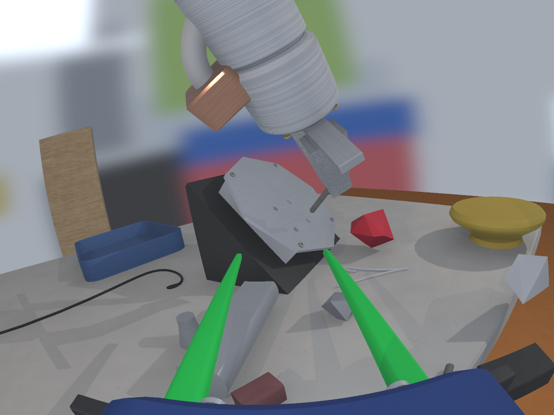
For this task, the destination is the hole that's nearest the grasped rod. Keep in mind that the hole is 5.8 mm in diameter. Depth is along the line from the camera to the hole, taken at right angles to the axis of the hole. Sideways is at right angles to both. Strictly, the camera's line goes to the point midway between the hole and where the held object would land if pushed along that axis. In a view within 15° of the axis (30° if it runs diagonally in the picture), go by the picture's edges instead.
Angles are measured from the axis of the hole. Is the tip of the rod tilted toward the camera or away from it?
away

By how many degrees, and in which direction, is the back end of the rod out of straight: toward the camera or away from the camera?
6°, toward the camera
